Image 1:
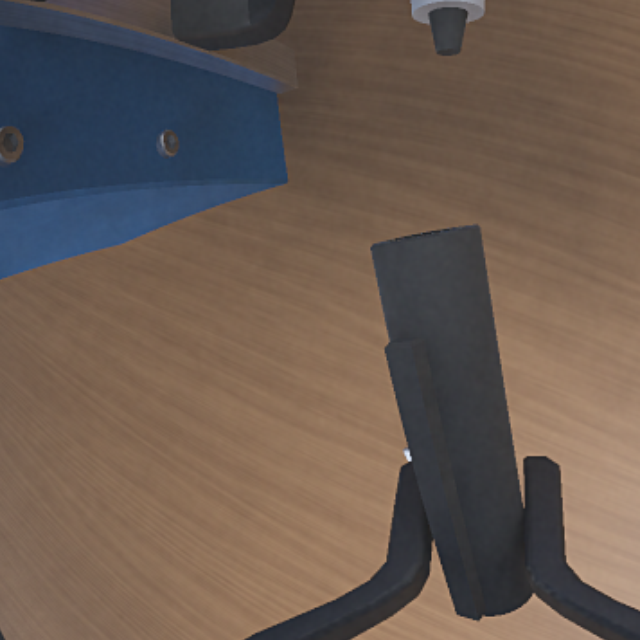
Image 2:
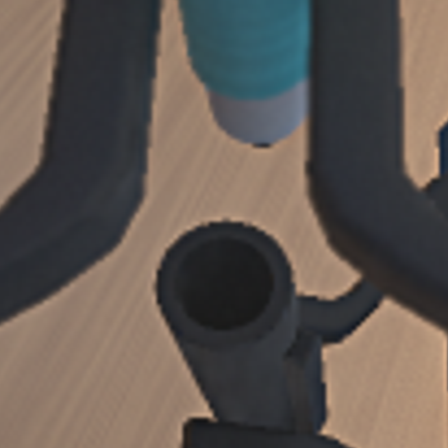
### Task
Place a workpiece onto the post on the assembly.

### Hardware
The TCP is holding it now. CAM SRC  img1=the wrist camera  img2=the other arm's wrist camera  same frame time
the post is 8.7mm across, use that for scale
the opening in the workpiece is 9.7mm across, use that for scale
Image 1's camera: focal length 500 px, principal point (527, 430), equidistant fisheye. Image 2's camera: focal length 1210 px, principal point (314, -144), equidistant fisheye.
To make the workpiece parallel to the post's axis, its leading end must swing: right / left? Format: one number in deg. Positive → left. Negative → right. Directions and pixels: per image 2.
-1.2
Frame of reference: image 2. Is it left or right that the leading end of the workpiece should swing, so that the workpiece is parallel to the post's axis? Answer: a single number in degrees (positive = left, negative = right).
-1.2
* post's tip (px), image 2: (263, 135)
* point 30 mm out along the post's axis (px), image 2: (281, 283)
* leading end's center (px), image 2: (223, 283)
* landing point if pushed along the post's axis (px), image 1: (419, 67)
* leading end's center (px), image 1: (424, 233)
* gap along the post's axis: 21 mm
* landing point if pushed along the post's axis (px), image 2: (201, 177)
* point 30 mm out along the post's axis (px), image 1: (457, 311)
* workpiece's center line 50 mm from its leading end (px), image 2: (260, 397)
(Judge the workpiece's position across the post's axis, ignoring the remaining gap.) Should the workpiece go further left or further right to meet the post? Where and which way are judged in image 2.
right
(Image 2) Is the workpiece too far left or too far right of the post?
left
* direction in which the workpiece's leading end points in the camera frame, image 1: [-0.13, -0.89, -0.44]
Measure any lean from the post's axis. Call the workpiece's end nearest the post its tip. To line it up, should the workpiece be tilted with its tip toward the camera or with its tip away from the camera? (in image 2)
Tilt it 6.2° with its tip away from the camera.
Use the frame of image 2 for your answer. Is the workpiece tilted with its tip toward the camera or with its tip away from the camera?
It's tilted 6.2° with its tip toward the camera.
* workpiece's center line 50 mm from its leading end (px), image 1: (489, 561)
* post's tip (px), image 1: (448, 52)
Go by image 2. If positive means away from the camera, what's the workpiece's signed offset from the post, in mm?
-3 mm
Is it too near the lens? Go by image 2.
Yes
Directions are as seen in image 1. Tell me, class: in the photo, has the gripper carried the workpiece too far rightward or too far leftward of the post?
It has carried it too far leftward.
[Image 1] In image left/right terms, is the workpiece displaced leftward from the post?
Yes
